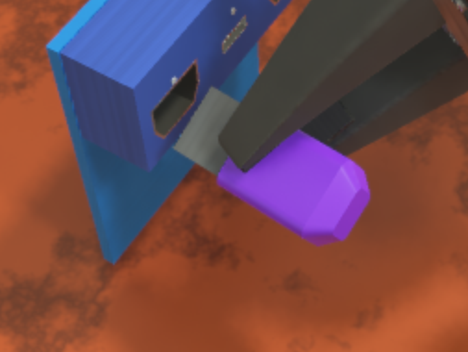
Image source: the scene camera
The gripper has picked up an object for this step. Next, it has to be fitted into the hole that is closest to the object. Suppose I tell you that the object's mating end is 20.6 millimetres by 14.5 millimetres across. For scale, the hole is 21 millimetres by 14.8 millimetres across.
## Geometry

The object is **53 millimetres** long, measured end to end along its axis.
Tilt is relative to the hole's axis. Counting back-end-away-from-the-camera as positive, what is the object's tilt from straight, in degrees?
-5 degrees

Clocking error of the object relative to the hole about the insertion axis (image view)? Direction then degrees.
CCW 27 deg

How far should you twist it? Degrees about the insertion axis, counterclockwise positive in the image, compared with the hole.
-27

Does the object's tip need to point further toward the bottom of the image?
Yes

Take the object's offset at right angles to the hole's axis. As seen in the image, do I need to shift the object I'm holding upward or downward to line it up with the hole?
upward

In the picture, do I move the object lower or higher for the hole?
Move it higher in the picture.

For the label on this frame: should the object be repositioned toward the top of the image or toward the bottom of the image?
Top

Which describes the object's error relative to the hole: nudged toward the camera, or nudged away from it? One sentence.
It's nudged away from the camera.

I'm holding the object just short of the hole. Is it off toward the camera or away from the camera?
It's off away from the camera.

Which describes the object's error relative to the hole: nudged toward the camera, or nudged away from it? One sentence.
It's nudged away from the camera.
